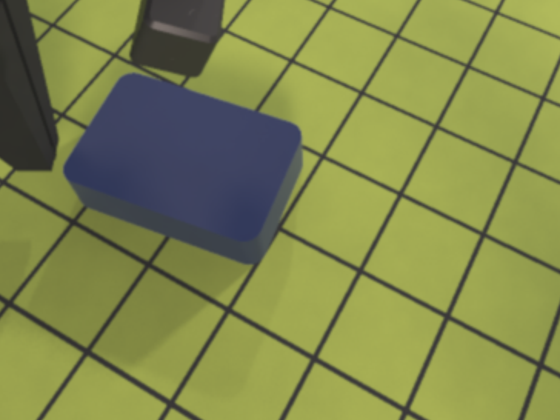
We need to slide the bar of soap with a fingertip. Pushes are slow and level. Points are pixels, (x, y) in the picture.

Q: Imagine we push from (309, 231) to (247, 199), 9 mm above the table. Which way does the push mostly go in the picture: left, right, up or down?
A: left

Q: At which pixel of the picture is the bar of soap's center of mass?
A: (189, 165)

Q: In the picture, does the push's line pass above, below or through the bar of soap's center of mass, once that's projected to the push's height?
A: Through it

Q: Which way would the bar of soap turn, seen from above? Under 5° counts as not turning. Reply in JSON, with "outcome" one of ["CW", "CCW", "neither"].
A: {"outcome": "neither"}
